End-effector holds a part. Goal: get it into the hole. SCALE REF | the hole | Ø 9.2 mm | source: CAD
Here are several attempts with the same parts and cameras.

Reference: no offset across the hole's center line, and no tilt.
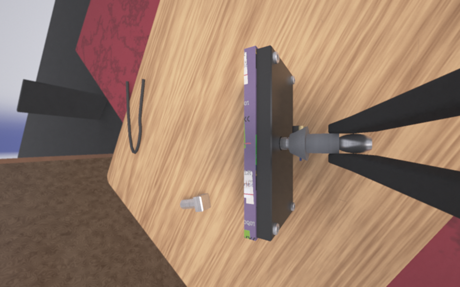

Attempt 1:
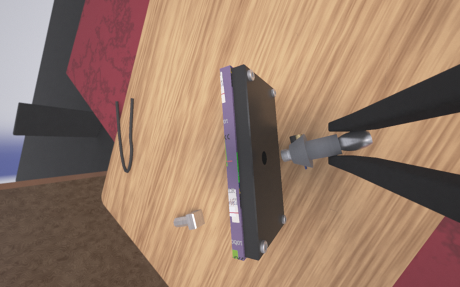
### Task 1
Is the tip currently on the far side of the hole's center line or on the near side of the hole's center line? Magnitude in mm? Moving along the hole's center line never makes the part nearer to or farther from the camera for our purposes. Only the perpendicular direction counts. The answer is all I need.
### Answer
Far side, 5.2 mm

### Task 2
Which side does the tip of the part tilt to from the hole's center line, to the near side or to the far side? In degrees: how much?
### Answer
0°

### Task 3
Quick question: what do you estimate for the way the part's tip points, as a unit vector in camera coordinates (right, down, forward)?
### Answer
[-0.84, 0.24, 0.49]
